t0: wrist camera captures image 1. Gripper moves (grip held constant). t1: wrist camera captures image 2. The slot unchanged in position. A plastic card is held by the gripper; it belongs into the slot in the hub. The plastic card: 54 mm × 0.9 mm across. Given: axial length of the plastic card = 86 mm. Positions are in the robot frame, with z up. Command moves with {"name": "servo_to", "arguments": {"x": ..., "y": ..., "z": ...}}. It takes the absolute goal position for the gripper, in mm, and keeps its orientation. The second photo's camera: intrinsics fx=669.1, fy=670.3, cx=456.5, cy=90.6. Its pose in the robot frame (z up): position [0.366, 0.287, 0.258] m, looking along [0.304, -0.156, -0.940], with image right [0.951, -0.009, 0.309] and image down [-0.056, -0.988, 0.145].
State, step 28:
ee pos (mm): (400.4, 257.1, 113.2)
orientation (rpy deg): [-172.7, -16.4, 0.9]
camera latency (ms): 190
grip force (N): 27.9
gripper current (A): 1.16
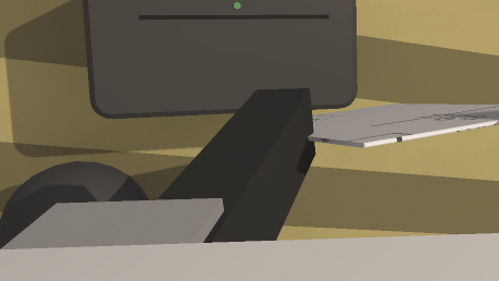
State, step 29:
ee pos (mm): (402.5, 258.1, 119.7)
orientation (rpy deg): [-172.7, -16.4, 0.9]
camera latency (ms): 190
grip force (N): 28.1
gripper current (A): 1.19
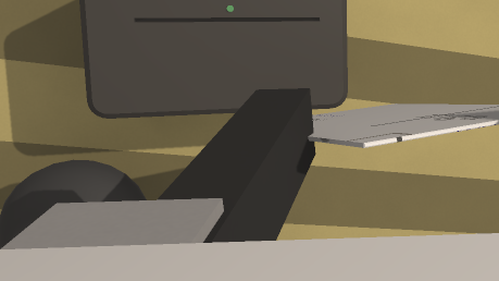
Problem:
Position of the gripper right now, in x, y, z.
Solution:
(402.5, 258.1, 119.7)
